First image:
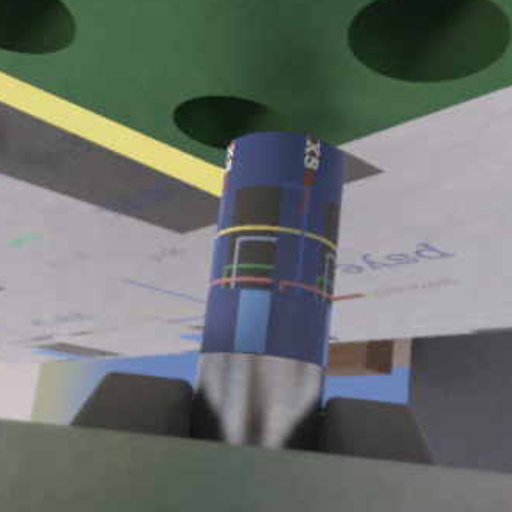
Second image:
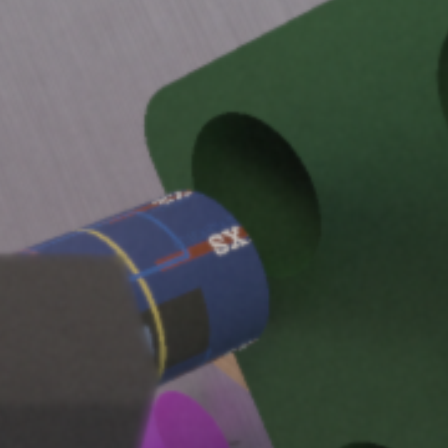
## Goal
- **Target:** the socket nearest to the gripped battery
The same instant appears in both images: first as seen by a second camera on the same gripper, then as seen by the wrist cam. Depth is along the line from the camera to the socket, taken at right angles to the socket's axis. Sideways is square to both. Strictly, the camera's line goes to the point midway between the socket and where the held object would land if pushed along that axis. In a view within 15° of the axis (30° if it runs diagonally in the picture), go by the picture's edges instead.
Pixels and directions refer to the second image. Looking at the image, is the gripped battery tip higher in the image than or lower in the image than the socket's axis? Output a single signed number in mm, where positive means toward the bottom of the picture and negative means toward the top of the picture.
5.6
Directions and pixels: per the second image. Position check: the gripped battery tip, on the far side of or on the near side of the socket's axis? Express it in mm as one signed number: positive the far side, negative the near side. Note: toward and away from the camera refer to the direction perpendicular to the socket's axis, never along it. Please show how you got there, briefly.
The second image: tip at (209, 267), socket at (251, 194)
The first image: tip at (286, 156), socket at (232, 126)
Let g be the gap along the axis, d the offset away from the second image's camera, and s the offset downward in the second image
s ≈ 5.6 mm
In the second image it looks 7.5 mm out along the axis: 0.77 g + 0.64 d - 0.02 s = 7.5
In the first image it looks 8.8 mm across the axis (right is positive): 0.86 d + 0.52 s = 8.8
Solving: g = 4.2 mm, d = 6.8 mm
Answer: 6.8
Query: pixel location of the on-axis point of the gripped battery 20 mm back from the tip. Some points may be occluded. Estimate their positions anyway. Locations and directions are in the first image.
(272, 281)
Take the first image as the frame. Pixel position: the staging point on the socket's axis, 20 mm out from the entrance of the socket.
(216, 248)
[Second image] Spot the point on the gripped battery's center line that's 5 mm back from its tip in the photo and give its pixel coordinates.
(175, 282)
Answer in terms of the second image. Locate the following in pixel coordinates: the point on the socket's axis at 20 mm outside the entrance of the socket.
(106, 251)
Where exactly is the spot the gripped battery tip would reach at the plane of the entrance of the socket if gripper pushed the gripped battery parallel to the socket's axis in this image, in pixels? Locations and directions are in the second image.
(237, 256)
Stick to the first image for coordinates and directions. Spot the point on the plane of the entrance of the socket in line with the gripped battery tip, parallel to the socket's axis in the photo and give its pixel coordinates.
(289, 132)
